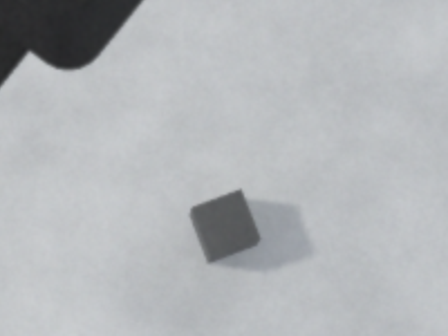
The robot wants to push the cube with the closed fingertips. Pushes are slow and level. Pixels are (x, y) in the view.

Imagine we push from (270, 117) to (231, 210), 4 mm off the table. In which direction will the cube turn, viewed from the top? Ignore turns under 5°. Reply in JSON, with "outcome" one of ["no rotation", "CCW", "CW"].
{"outcome": "no rotation"}
